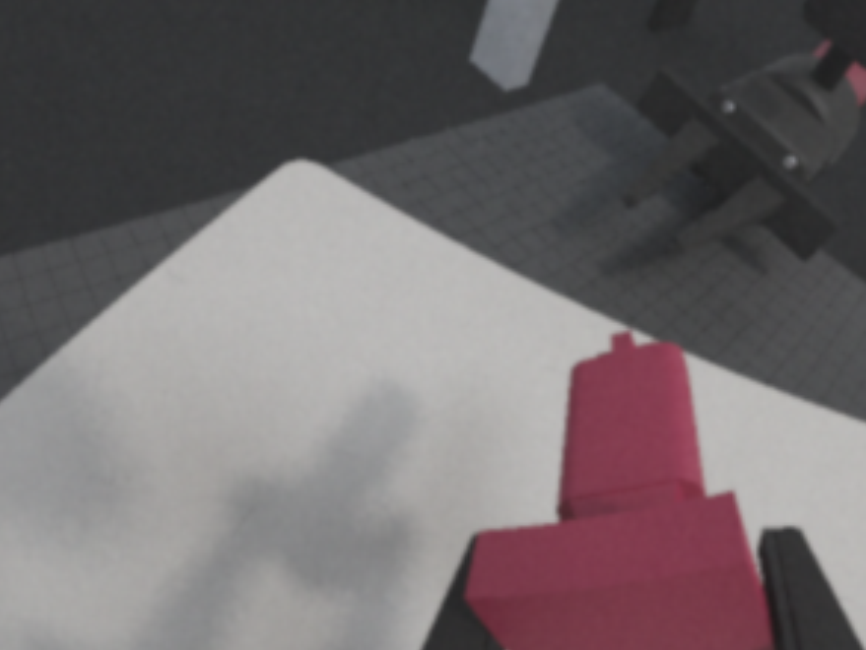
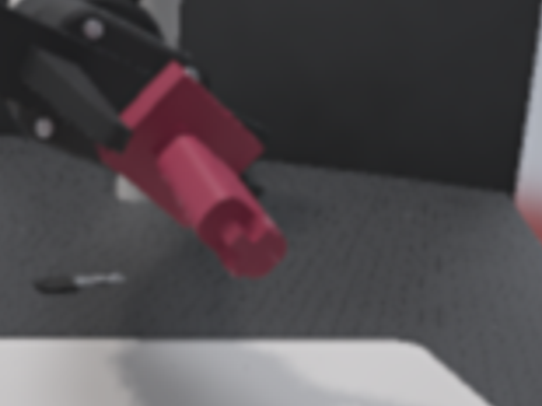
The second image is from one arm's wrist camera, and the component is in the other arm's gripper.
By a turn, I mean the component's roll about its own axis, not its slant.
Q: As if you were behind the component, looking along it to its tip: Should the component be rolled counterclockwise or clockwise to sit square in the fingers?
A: clockwise
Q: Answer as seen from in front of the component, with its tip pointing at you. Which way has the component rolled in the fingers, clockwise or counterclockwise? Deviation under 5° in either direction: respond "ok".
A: clockwise
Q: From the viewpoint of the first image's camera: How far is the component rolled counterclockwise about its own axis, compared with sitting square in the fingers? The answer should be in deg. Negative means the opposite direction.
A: 16
